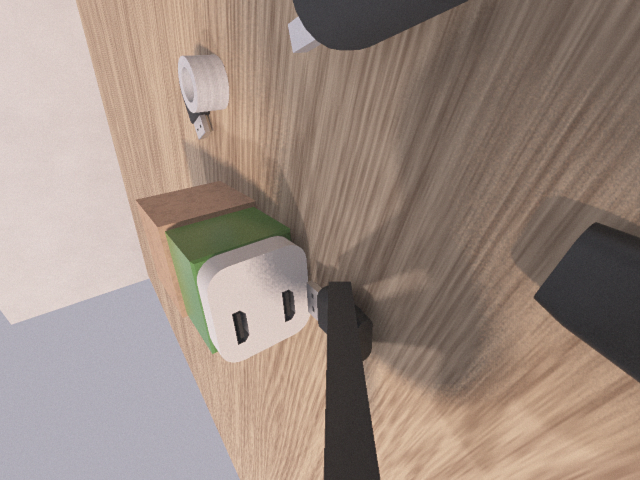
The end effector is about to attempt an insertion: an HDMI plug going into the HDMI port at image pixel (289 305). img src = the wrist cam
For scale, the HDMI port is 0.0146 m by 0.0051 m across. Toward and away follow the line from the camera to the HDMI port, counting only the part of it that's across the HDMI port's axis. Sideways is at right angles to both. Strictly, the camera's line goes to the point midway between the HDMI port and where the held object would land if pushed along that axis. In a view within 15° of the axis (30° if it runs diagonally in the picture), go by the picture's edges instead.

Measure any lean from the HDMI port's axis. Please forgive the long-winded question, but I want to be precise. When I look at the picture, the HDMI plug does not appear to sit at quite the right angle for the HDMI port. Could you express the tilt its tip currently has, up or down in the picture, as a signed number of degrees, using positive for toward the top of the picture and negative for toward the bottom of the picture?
+2.0°
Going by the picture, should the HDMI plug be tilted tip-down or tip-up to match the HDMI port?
tip-down
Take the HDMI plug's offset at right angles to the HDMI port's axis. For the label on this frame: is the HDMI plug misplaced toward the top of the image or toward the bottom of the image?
Top
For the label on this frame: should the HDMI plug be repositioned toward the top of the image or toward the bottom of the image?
Bottom
